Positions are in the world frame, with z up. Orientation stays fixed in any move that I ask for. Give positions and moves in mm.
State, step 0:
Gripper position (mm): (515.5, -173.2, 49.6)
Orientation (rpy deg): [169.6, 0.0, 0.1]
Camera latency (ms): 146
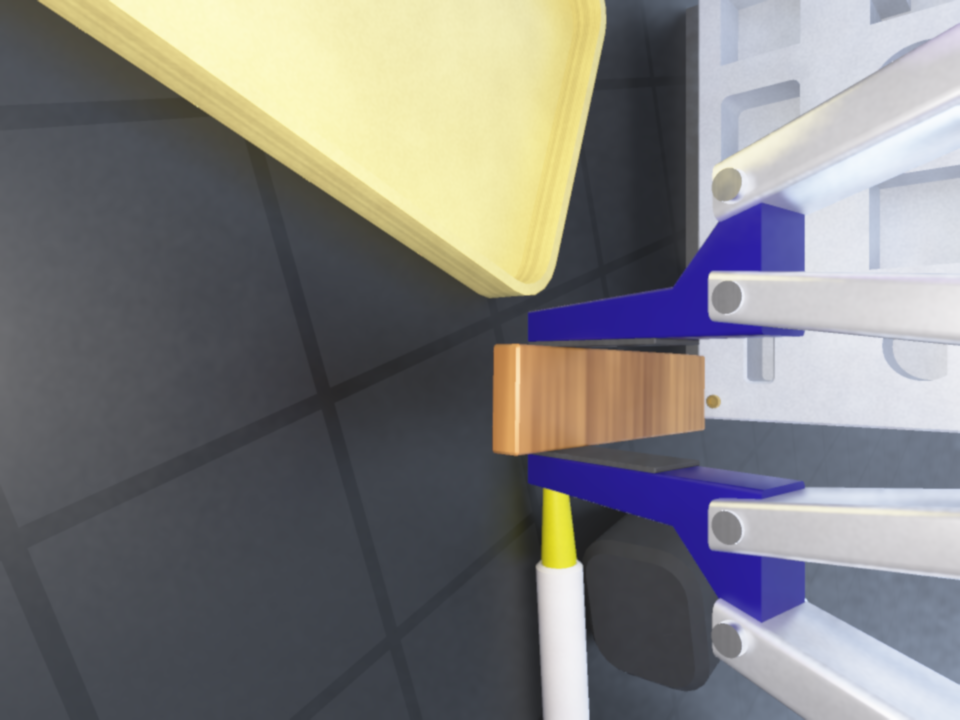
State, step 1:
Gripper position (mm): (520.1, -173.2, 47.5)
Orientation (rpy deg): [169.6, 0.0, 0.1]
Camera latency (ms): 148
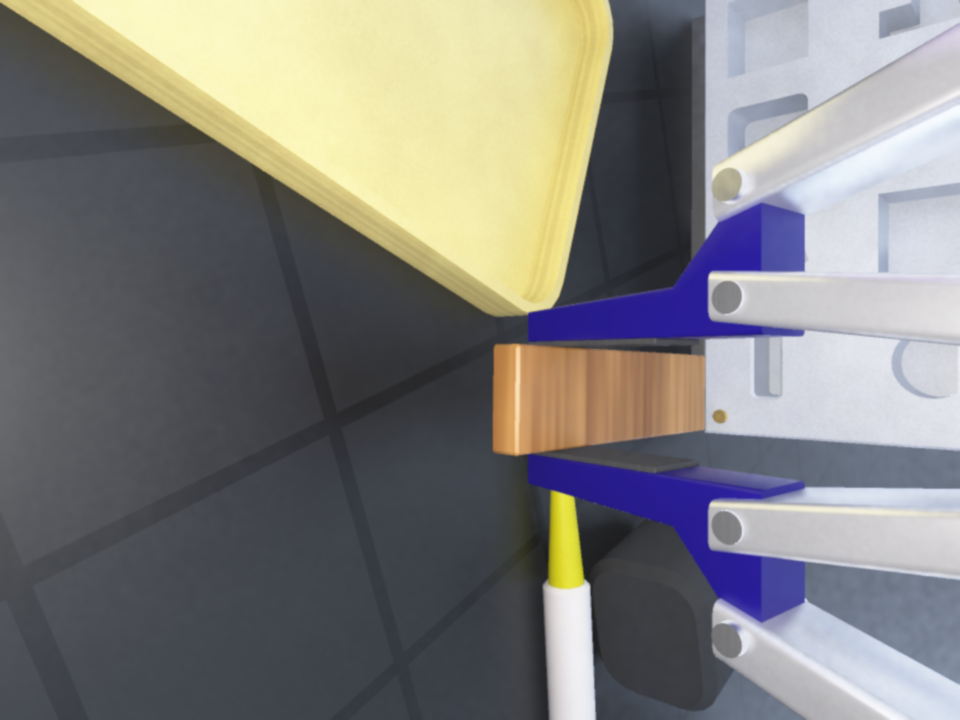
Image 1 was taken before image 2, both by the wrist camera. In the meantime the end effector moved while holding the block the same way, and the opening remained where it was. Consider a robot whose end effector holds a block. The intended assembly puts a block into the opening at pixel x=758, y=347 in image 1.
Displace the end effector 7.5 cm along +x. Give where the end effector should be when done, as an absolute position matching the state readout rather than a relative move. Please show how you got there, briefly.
Now at (520.1, -173.2, 47.5)
Move by (75.0, 0.0, 0.0)
x: 520.1 + 75.0 = 595.1
y: -173.2 + 0.0 = -173.2
z: 47.5 + 0.0 = 47.5
=> (595.1, -173.2, 47.5)
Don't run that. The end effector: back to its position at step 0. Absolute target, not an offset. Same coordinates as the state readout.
(515.5, -173.2, 49.6)
